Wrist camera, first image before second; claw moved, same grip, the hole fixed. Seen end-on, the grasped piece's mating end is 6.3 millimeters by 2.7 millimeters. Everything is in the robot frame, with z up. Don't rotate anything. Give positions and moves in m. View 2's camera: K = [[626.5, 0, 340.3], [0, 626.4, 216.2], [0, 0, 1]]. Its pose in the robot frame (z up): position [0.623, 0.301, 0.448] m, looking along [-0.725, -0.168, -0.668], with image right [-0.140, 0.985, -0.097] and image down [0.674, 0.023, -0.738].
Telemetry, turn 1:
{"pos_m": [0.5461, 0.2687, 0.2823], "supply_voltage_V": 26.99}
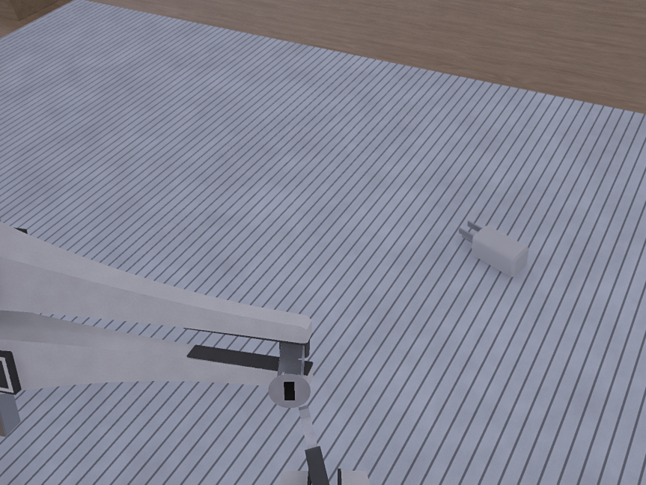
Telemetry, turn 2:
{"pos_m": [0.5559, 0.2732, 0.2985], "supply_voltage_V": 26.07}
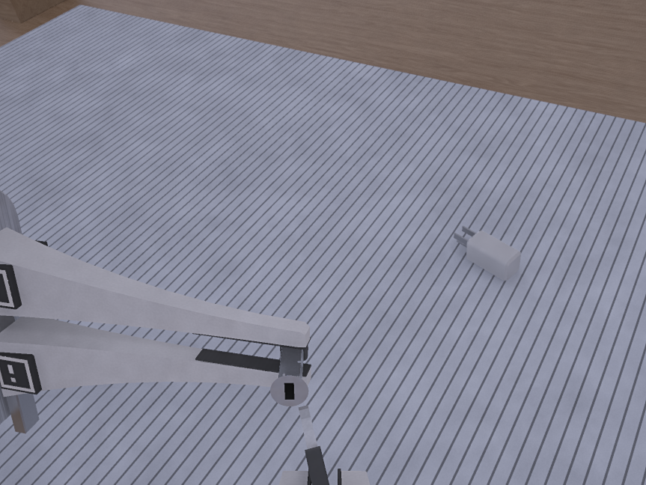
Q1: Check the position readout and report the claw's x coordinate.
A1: 0.5559

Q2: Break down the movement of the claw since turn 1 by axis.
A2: [0.0098, 0.0045, 0.0162]

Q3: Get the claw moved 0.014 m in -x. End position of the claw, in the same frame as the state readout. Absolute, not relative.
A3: [0.5419, 0.2732, 0.2985]
